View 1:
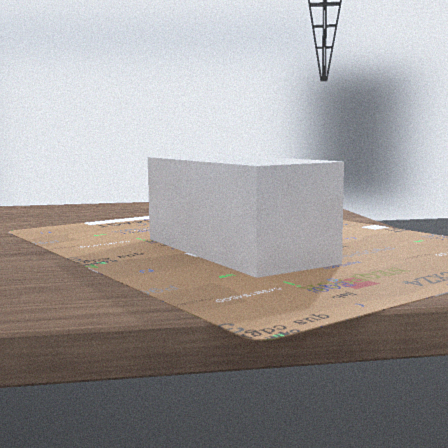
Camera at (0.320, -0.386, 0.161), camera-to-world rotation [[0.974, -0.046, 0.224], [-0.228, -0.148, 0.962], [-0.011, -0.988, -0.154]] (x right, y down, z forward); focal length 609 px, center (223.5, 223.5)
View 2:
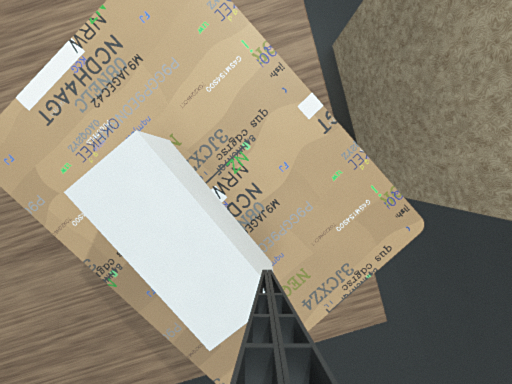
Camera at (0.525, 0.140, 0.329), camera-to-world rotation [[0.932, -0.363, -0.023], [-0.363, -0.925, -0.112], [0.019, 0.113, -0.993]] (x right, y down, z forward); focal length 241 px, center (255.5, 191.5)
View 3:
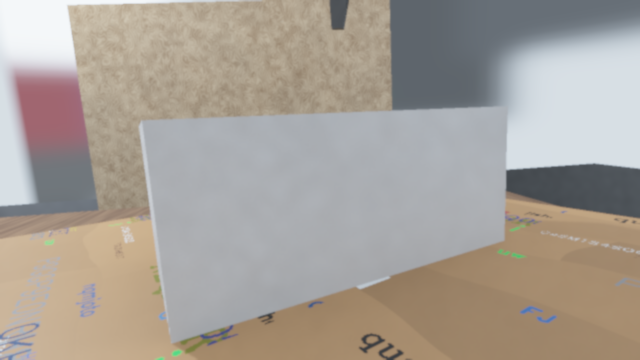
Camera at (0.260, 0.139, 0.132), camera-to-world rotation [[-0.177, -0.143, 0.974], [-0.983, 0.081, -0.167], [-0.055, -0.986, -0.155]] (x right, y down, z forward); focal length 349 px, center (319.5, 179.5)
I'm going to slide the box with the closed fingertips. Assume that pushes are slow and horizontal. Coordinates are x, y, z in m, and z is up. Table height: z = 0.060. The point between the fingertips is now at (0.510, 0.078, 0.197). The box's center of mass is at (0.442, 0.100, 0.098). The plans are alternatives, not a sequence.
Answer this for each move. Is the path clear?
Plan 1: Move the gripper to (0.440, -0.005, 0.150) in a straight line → Yes.
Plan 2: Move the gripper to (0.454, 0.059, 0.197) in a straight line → Yes.
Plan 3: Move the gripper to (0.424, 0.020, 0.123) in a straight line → No.
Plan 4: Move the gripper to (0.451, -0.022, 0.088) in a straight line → No.
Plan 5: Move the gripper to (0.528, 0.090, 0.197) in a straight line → Yes.
